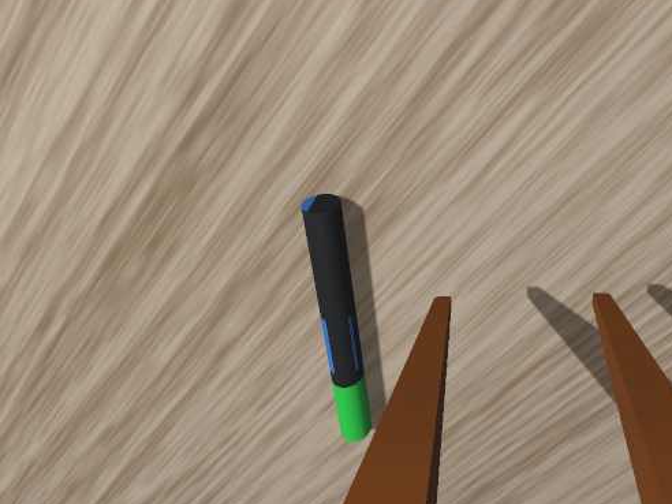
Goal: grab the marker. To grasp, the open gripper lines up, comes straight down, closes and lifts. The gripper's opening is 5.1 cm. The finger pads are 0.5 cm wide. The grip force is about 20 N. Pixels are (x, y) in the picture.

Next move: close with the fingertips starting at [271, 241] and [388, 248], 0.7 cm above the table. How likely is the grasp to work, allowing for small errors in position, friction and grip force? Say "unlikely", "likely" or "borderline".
likely
